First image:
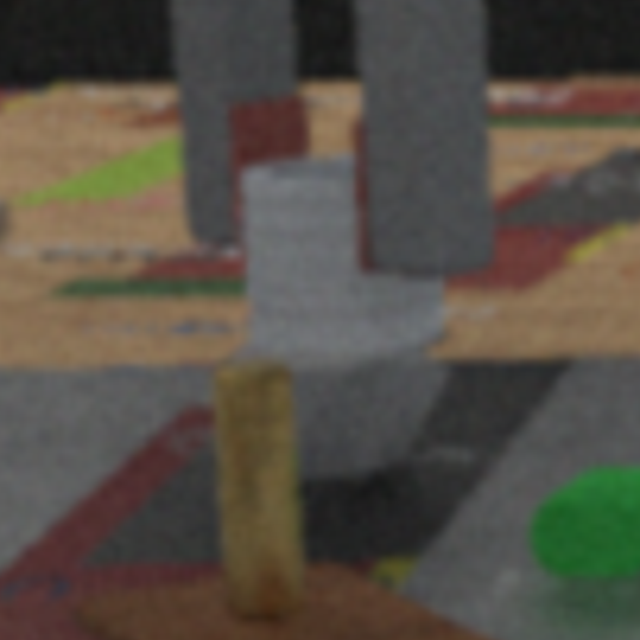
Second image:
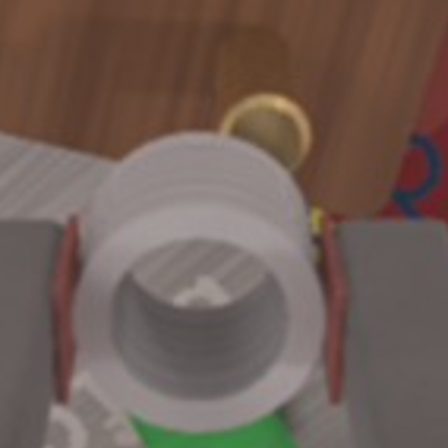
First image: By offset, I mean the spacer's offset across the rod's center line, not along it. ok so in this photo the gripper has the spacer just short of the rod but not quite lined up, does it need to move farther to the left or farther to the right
farther to the left
